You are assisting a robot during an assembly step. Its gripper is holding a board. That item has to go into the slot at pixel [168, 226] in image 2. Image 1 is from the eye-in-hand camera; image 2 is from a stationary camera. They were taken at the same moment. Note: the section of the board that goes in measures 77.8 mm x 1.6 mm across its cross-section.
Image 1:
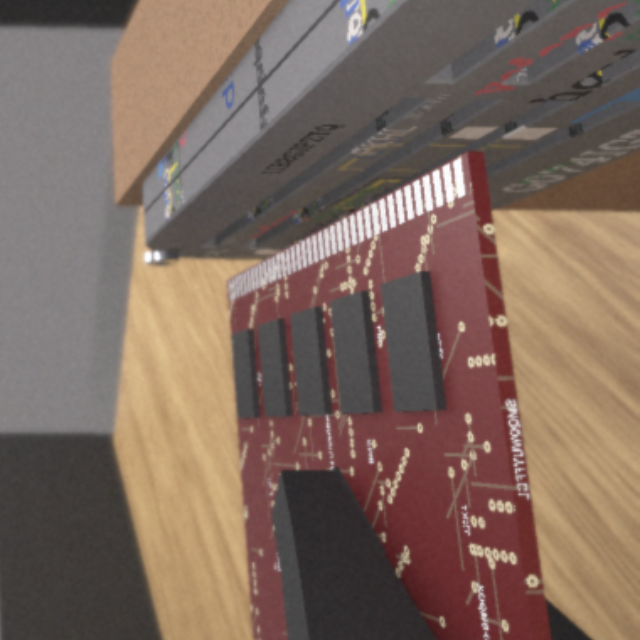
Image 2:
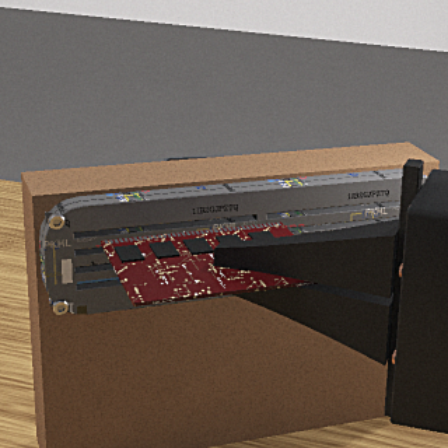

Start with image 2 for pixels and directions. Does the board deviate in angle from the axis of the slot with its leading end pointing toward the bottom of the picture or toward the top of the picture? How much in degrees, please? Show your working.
Leading end at (193, 232)
50 mm back along its center line: (230, 282)
If it were straight, that would be at (231, 279)
The difference has a component of 2.0 px toward the bottom of the picture
At about 2.41 px/mm, that's 2.0 / 2.41 = 0.8 mm
Its tail end leans asin(0.8 / 50) = 1° that way, so its leading end points toward the top of the picture
=> 1° up
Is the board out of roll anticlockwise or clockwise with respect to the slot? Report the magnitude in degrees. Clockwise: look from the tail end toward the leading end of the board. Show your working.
Across its leading end, its midline runs from (104, 241) to (277, 223)
Matched to the slot, that would run from (104, 241) to (277, 224)
So it's rolled about 0°
=> 0°
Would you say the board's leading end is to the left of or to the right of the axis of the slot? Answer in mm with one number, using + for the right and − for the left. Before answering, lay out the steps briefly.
Leading end at (193, 232), slot at (168, 226)
Gap along the axis ≈ 7.9 mm
Pushed straight in, it lands at (188, 226)
Its miss has a component of 20.2 px to the right
Scale that way ≈ 2.32 px/mm
Offset = 20.2 / 2.32 = 8.7 mm
=> +8.7
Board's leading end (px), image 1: (316, 234)
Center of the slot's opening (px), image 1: (283, 193)
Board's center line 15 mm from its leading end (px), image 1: (327, 345)
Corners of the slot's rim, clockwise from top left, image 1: (202, 246), (401, 101), (425, 101), (216, 246)
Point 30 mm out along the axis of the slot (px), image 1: (299, 402)
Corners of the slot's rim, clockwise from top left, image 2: (75, 232), (255, 214), (254, 220), (76, 238)
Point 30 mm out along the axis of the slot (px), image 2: (188, 252)
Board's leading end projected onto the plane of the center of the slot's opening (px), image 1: (311, 177)
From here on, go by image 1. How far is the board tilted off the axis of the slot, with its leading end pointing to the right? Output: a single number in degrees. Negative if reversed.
-1
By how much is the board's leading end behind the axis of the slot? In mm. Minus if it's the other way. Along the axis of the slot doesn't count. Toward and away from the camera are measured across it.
-7.9
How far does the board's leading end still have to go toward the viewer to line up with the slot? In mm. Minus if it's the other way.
-7.9
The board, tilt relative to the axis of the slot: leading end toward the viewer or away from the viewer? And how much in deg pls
1° toward
